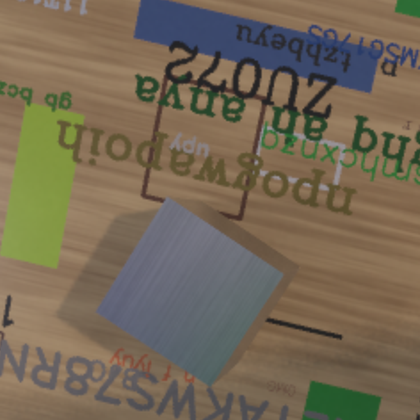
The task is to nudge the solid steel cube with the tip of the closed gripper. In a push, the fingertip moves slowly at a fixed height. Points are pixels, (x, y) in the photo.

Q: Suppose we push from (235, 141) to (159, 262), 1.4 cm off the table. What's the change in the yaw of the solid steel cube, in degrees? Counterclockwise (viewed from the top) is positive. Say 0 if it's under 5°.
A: 54
